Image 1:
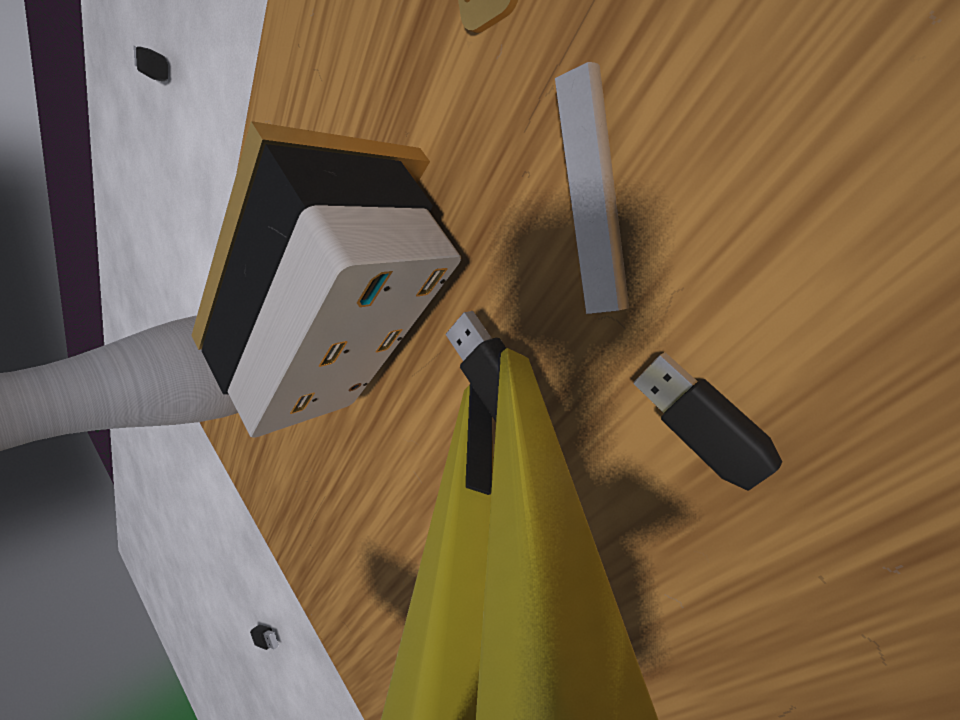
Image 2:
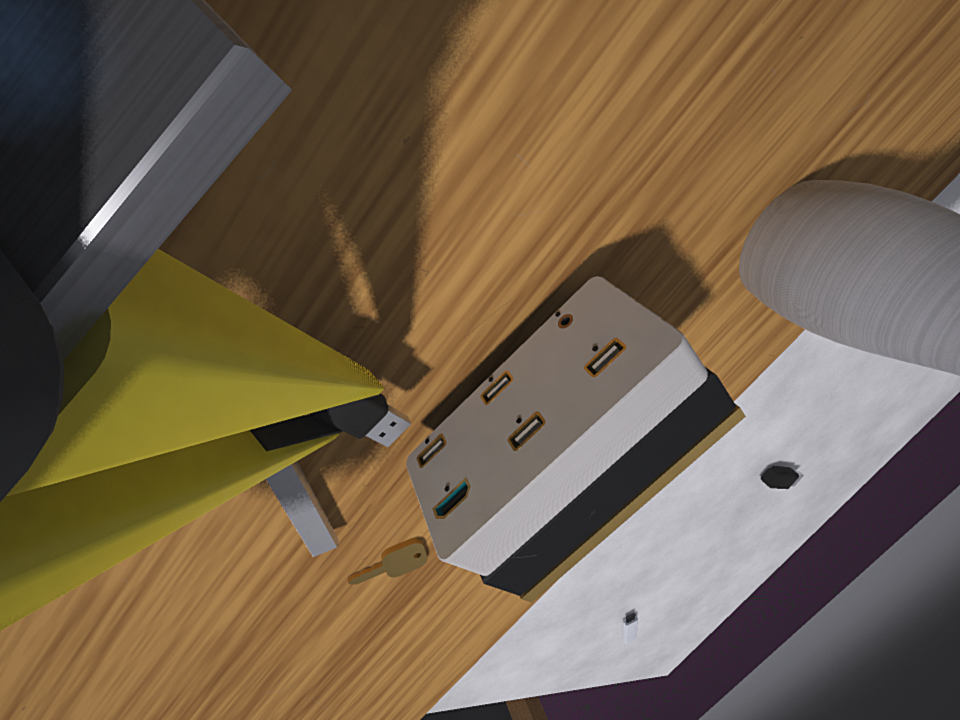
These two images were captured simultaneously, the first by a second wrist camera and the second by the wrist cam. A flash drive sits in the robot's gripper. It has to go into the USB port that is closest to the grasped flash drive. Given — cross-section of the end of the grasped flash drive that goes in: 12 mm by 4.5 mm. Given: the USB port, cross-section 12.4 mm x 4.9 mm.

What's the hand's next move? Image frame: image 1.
It's lined up and straight, so push it straight in.
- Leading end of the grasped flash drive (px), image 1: (458, 322)
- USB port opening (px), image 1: (431, 282)
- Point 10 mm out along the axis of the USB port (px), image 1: (447, 305)
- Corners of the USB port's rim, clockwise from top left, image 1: (435, 270), (445, 269), (427, 293), (417, 295)
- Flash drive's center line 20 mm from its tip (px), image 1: (492, 371)
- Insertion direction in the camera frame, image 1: [-0.54, -0.80, 0.24]
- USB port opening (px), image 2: (431, 450)
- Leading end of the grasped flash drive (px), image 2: (398, 431)
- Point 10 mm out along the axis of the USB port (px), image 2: (412, 440)
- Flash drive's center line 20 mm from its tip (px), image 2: (353, 407)
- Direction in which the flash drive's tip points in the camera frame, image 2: [0.61, 0.50, 0.62]
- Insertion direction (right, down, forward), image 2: [0.61, 0.50, 0.62]
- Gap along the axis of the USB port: 17.1 mm
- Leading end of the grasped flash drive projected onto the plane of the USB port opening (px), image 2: (431, 450)
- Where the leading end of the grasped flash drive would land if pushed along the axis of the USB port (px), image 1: (431, 282)
